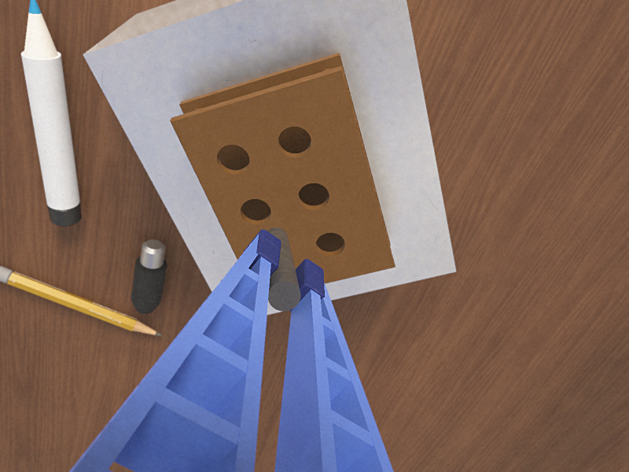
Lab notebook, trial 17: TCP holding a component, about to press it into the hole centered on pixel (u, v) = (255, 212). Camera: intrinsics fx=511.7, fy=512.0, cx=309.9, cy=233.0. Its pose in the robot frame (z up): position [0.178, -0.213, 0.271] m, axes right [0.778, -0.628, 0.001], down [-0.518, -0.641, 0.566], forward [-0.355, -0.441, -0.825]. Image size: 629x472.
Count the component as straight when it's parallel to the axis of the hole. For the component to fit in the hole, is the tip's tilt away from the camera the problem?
Yes
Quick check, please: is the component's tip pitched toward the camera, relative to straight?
No
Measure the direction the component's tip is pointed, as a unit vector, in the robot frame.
[-0.26, -0.15, -0.95]
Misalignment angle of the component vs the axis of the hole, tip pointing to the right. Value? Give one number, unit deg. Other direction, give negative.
-4
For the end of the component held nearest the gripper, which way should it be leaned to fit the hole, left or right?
left
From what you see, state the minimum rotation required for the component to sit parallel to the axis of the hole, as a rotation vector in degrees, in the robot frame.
[9, -15, 0]
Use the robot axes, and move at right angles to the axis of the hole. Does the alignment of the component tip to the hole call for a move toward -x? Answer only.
yes
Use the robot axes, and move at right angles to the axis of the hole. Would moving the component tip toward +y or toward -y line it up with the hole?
+y
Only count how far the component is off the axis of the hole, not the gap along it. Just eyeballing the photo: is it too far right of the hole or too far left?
It's too far right.
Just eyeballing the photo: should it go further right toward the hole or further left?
It should go further left.
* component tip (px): (276, 239)
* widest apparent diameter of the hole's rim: 31 px
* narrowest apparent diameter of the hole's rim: 26 px
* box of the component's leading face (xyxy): [263, 227, 288, 250]
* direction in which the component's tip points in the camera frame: [-0.11, -0.31, 0.95]
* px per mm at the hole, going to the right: 2.8
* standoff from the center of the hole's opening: 14.9 mm
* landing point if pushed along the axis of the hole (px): (278, 215)
